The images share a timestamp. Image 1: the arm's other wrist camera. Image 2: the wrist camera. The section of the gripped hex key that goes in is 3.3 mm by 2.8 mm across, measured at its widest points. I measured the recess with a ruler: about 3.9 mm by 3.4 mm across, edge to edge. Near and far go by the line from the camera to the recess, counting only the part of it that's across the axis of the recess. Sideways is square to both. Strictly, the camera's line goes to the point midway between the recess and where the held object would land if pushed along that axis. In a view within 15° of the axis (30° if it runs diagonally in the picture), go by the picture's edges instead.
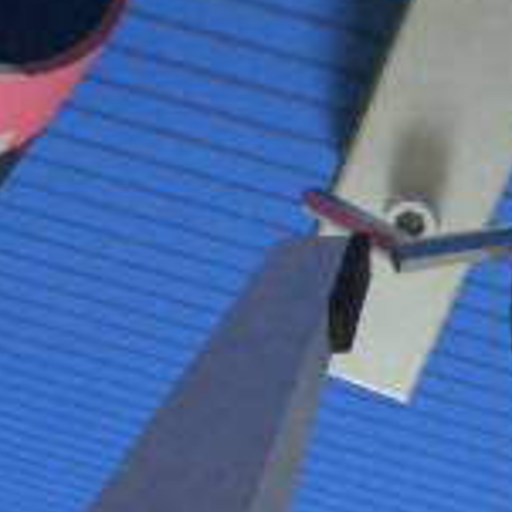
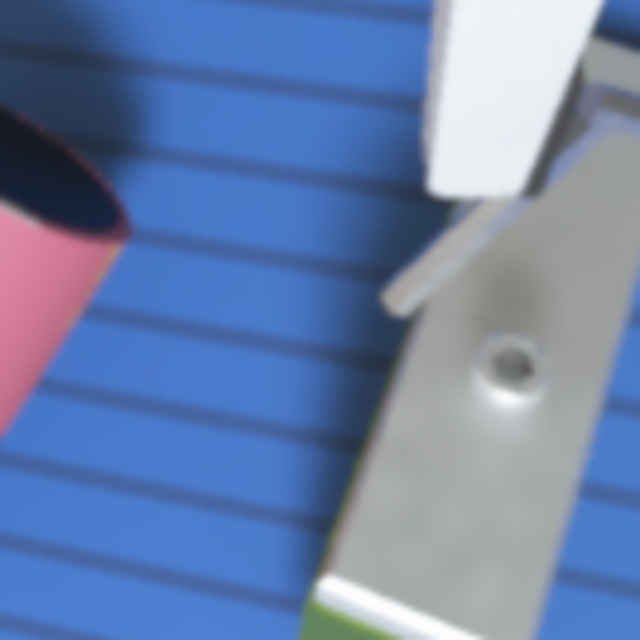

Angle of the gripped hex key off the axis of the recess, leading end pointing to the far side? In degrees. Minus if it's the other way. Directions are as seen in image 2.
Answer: -20

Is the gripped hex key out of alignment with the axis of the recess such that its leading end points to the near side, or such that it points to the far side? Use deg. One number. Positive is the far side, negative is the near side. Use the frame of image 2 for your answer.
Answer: -20

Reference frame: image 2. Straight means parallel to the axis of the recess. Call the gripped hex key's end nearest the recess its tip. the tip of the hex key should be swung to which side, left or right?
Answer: right

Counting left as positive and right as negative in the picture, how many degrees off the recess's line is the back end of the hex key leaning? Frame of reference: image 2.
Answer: -21°

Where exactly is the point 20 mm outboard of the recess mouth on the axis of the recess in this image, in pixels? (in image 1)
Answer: (392, 298)

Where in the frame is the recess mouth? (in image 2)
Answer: (513, 365)

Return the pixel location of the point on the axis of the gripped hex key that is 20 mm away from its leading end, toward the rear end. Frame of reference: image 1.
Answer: (374, 234)

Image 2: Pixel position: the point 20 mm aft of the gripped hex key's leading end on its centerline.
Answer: (529, 177)

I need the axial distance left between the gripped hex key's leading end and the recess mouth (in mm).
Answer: 3.6

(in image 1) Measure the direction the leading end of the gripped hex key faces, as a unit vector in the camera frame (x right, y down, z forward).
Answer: [-0.46, -0.22, 0.86]

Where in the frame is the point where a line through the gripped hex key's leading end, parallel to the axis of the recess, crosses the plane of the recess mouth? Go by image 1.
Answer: (316, 187)

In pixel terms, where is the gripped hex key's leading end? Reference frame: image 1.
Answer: (311, 199)

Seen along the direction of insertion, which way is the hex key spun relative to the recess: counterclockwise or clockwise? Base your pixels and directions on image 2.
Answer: It's spun counterclockwise.

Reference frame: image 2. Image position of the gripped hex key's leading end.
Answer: (395, 301)

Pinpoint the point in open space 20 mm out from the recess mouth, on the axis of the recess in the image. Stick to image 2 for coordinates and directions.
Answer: (556, 271)

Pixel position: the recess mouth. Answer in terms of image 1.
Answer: (409, 224)

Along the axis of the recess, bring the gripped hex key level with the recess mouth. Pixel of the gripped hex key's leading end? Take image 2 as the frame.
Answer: (390, 317)

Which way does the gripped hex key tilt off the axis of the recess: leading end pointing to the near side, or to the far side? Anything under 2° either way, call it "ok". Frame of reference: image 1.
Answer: Far side
